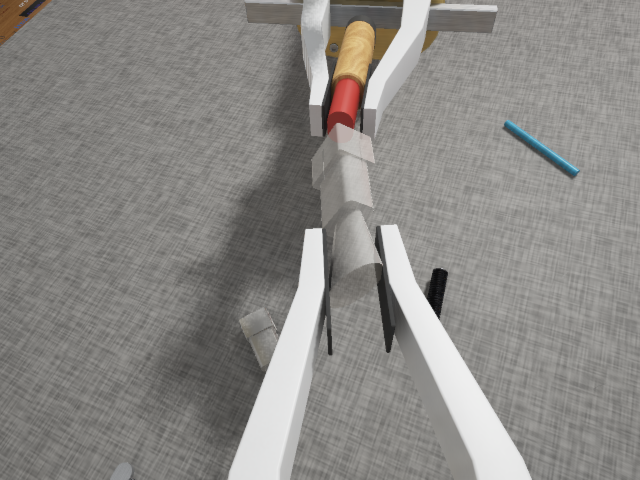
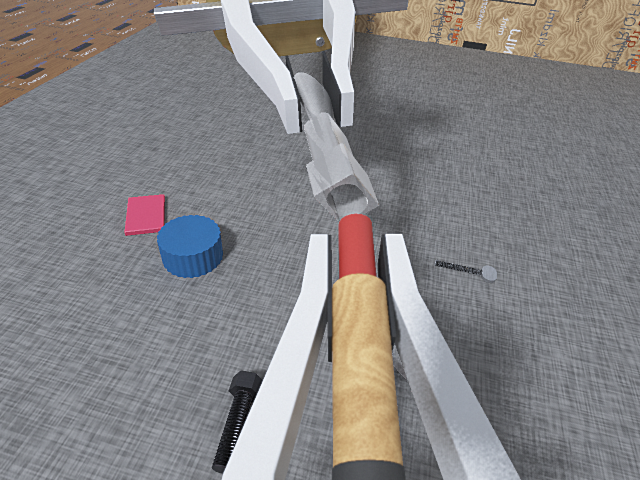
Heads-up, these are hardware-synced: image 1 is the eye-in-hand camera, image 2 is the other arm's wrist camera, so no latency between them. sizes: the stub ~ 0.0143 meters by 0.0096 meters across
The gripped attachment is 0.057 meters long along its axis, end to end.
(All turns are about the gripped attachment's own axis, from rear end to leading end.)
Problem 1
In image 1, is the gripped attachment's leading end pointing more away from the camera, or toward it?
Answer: away
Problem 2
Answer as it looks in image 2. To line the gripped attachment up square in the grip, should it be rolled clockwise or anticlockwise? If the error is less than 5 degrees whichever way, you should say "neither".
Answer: clockwise
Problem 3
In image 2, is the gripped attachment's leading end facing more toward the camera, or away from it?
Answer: toward
